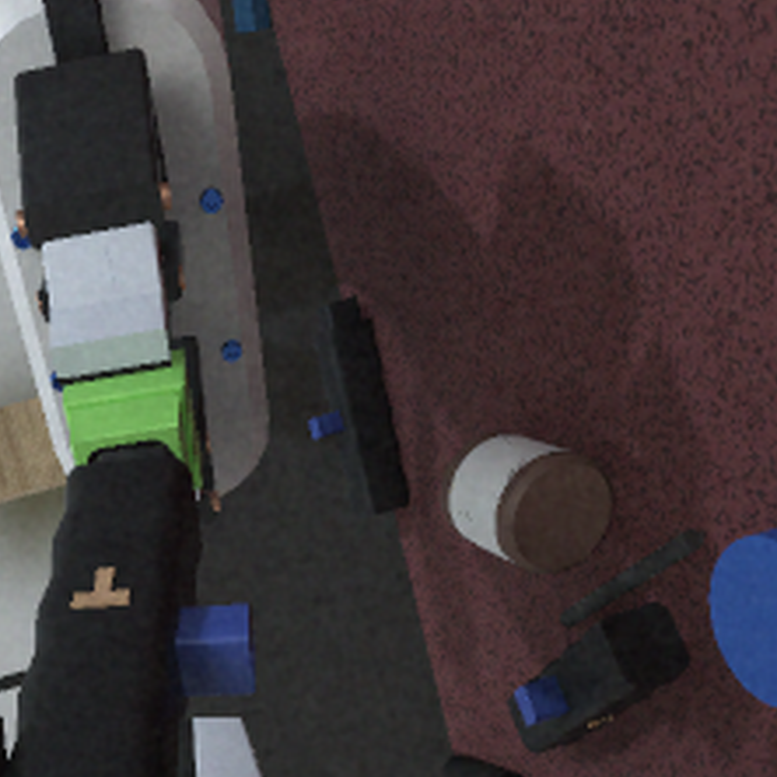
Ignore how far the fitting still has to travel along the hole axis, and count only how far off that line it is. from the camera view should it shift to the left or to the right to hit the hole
to the left
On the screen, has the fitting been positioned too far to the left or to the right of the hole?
It has been positioned too far to the right.
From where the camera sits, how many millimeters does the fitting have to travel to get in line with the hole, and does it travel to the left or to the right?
1.1 mm, to the left
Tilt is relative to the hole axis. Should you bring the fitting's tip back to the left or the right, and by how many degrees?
The left, 4°
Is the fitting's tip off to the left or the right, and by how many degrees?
The right, 4°
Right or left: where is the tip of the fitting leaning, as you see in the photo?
right
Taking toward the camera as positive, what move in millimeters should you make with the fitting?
-5.6 mm
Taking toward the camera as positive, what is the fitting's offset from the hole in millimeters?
5.6 mm
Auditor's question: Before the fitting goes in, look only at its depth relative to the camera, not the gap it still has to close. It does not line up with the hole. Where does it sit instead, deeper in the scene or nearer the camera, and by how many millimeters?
Nearer the camera, 5.6 mm
